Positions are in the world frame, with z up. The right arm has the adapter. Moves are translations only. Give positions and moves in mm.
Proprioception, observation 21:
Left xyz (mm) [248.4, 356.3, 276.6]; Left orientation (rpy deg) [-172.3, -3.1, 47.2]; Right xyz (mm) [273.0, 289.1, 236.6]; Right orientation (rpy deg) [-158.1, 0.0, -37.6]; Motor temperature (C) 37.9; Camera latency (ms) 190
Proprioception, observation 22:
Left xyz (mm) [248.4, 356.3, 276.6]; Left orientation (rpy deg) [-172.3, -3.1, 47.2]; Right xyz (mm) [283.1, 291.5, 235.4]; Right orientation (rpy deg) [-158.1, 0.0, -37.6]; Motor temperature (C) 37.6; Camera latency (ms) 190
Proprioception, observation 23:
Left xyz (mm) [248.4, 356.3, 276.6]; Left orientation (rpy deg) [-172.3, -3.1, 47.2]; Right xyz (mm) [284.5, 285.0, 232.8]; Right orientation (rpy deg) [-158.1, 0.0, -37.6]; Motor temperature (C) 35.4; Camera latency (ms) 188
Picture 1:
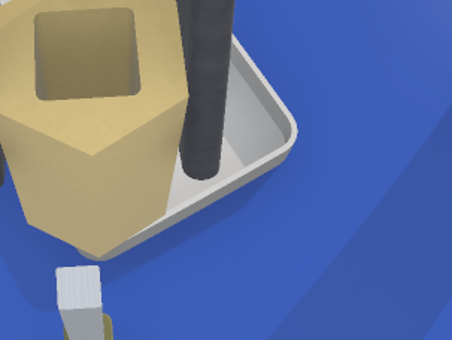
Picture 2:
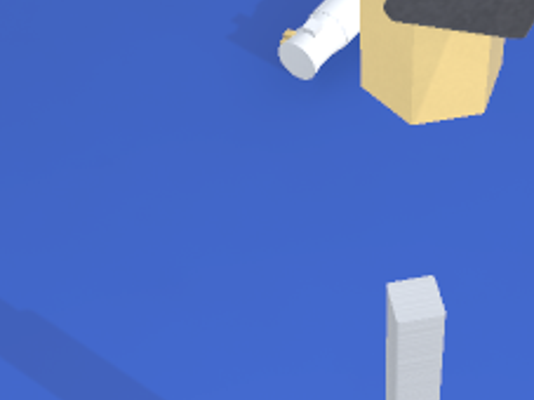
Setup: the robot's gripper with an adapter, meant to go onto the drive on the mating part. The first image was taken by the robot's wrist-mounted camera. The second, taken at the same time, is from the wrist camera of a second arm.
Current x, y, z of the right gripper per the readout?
[284.5, 285.0, 232.8]

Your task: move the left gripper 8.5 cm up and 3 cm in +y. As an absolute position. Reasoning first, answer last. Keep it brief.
Now at [248.4, 356.3, 276.6]
Move by [0.0, 30.0, 85.0]
x: 248.4 + 0.0 = 248.4
y: 356.3 + 30.0 = 386.3
z: 276.6 + 85.0 = 361.6
So: [248.4, 386.3, 361.6]
